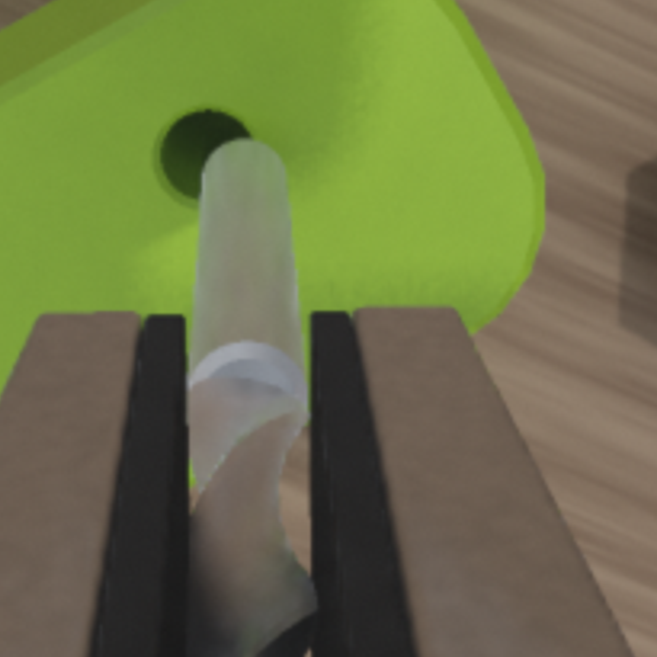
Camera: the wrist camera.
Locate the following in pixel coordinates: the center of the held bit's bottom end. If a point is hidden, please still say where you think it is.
(244, 177)

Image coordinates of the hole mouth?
(207, 158)

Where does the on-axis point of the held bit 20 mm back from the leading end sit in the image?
(246, 294)

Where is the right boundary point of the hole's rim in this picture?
(255, 159)

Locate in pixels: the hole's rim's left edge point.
(159, 157)

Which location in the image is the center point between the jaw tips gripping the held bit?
(251, 587)

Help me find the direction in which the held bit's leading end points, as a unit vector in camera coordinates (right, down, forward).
[-0.02, -0.18, 0.98]

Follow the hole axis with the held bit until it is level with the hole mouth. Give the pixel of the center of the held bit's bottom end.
(244, 159)
